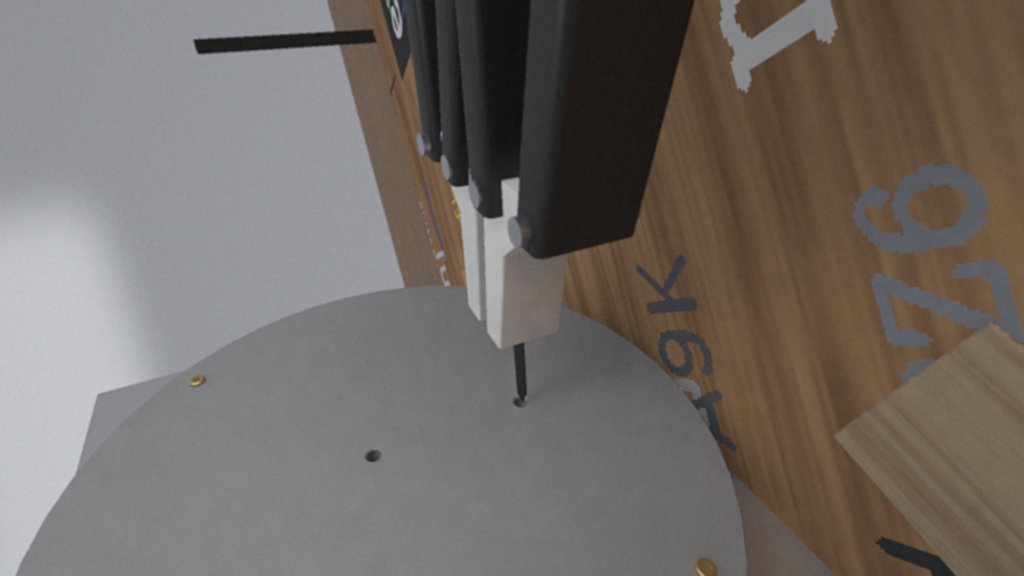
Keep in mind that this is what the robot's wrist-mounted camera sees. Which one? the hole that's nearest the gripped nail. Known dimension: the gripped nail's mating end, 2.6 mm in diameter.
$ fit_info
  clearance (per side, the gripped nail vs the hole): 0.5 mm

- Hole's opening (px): (520, 401)
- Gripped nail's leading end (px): (522, 401)
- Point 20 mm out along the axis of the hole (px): (521, 342)
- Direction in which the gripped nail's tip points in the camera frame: [0.06, 0.75, 0.66]
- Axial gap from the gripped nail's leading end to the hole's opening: 1.3 mm
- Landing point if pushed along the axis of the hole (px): (522, 405)
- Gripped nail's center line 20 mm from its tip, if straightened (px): (523, 341)

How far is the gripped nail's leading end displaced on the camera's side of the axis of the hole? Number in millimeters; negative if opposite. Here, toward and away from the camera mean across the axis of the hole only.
1.3

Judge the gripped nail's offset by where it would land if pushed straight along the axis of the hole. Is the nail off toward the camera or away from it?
toward

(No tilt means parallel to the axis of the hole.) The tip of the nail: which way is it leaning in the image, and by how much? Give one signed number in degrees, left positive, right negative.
-3°

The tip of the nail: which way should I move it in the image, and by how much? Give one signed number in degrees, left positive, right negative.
3°

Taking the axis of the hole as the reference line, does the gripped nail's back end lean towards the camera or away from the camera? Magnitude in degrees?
Towards, 8 degrees
